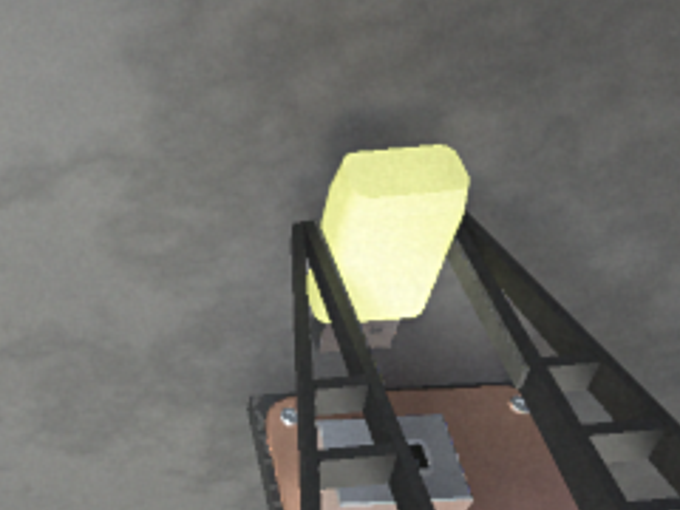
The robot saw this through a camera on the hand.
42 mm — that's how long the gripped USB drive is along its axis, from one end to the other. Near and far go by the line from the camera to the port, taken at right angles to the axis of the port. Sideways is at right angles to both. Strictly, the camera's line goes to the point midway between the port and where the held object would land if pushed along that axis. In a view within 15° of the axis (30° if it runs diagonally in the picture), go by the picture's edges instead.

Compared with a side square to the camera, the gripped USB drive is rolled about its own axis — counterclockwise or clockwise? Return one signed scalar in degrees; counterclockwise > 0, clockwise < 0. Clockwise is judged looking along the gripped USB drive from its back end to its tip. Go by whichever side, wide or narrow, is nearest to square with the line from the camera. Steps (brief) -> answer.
Across its tip, its midline runs from (312, 341) to (385, 335)
Square to the camera, that would run from (313, 325) to (386, 352)
So it's rolled about 31° counterclockwise
Answer: 31
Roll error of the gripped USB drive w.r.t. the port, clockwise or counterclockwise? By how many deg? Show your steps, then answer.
Across its tip, its midline runs from (312, 341) to (385, 335)
Matched to the port, that would run from (312, 340) to (386, 336)
So it's rolled about 1° counterclockwise
Answer: counterclockwise, 1 degree
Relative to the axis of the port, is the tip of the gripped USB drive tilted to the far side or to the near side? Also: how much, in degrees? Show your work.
If it were straight, the gripped USB drive would be seen about 34° from end-on
It's seen about 34° from end-on
Its back end leans 34 - 34 = 0°
Answer: 0 degrees
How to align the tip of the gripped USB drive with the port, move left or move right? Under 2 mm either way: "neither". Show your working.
Tip at (349, 338), port at (393, 457)
Gap along the axis ≈ 39.0 mm
Pushed straight in, it lands at (309, 443)
Its miss has a component of 82.3 px left
Scale that way ≈ 5.69 px/mm
Offset = 82.3 / 5.69 = 14.5 mm
Answer: right
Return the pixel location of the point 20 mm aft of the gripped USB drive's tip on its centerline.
(372, 268)
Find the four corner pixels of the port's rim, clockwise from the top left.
(356, 447), (421, 443), (430, 468), (364, 472)
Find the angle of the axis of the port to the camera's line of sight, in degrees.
30 degrees
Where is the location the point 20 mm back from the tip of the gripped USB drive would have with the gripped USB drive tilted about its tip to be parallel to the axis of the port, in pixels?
(376, 267)
